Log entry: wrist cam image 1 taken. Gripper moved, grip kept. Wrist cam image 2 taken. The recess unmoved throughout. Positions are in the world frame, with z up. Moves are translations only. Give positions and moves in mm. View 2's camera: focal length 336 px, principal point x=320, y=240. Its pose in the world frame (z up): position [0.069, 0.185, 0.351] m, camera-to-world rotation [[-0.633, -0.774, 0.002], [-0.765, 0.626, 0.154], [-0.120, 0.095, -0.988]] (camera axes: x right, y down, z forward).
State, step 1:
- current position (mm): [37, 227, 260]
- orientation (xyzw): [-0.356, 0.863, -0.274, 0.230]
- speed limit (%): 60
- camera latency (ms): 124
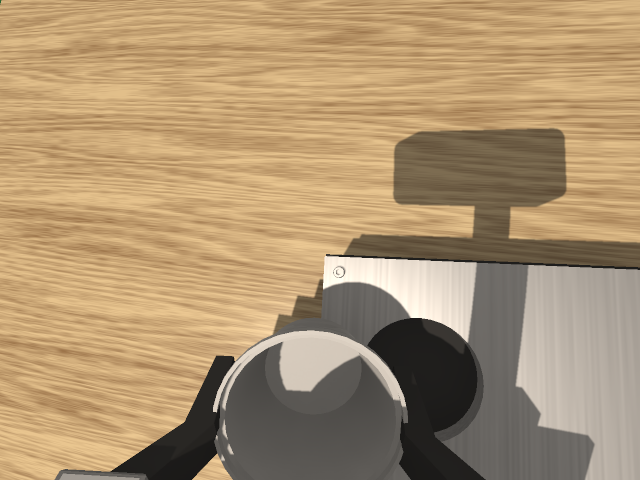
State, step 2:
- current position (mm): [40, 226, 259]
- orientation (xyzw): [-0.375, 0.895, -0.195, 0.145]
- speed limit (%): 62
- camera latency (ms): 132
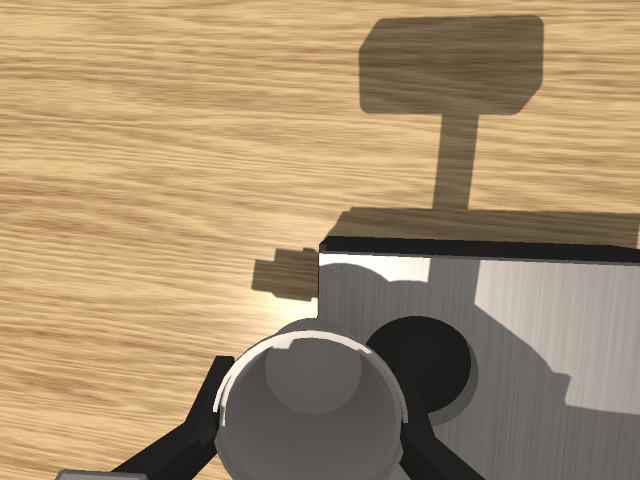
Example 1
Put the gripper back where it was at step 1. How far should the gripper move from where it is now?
[-3, 1, 1]
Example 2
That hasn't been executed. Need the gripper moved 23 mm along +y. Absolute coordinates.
[40, 249, 259]
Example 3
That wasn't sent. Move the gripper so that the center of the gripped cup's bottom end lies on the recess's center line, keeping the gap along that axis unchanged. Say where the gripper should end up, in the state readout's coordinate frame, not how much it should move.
[17, 201, 259]
